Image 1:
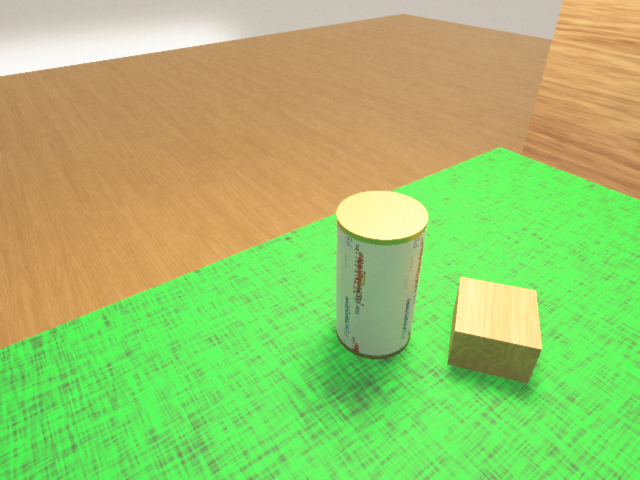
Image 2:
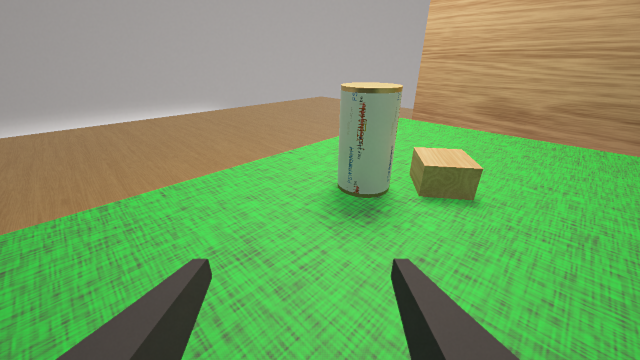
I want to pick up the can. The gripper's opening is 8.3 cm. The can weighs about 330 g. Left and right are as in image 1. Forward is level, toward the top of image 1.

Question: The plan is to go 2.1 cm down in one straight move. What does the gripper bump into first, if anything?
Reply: Nothing
